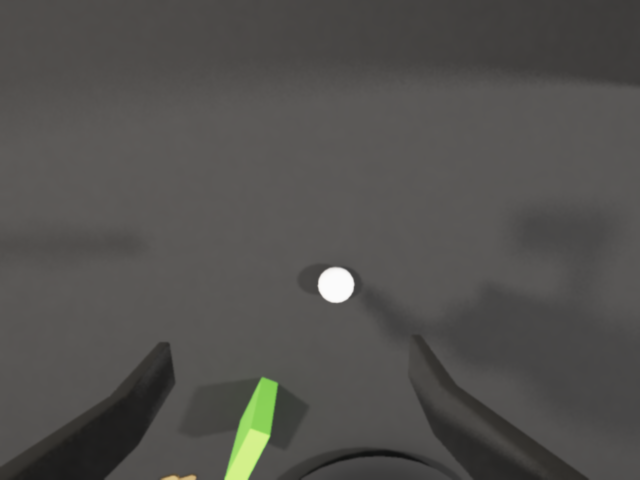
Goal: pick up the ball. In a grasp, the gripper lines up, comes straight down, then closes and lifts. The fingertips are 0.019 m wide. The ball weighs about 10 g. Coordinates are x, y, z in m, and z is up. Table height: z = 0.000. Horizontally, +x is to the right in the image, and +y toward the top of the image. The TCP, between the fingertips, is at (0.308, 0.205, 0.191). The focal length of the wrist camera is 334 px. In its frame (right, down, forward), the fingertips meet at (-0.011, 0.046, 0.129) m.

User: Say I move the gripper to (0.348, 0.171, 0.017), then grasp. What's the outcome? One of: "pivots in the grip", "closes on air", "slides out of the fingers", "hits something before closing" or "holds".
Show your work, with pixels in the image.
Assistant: Open fingertips: (297, 279) and (396, 277)
Their height above the table: 0.017 m
Way in: clear.
The fingers overlap it by 0.014 m from their tips.
Width at the pads: 0.031 m
Once gripped, the pads press on it about 10° from head-on.
Weight: about 10 g
Center of mass: (336, 284), 0.006 m horizontally from the middle of where it's gripped
The pads can hold that.
Answer: holds

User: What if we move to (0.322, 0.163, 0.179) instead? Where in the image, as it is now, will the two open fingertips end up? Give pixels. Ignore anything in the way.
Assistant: (223, 429) and (425, 422)

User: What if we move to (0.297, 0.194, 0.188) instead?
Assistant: (148, 383) and (376, 375)

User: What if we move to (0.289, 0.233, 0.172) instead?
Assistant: (135, 277) and (354, 272)

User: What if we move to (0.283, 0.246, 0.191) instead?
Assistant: (87, 260) and (346, 254)
